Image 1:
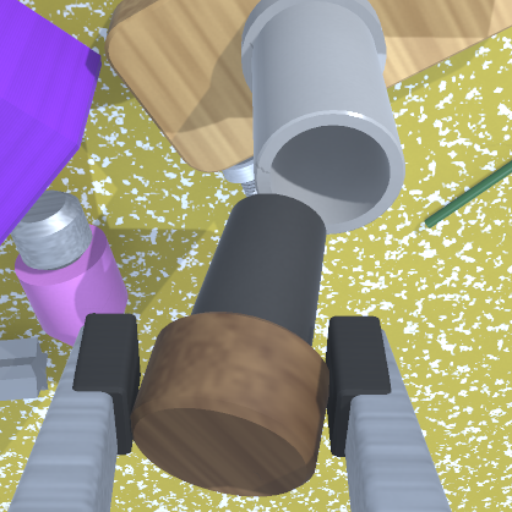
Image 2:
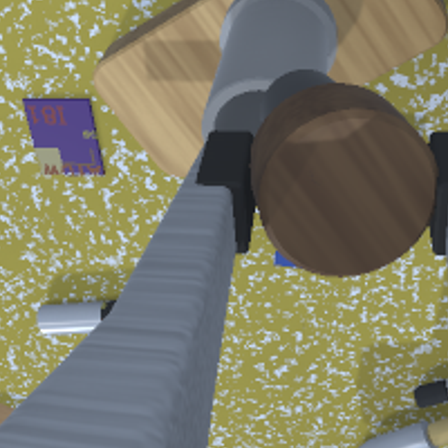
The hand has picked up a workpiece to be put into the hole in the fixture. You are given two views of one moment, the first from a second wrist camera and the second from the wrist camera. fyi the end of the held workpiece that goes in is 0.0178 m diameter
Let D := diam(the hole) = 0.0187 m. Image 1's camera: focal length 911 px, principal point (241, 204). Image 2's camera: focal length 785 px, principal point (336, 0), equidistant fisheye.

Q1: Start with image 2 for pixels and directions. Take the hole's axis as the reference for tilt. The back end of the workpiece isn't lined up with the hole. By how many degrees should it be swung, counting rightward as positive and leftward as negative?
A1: -10°
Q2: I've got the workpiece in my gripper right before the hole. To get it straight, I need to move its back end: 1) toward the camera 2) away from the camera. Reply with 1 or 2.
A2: 2
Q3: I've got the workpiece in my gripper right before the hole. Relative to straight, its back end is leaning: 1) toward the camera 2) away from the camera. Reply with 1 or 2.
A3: 1
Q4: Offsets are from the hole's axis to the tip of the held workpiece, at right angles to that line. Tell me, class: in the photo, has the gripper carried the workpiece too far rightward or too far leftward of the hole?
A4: It has carried it too far rightward.
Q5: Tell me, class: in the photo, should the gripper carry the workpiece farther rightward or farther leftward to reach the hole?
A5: It should carry it farther leftward.
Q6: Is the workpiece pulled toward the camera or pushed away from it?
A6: pulled
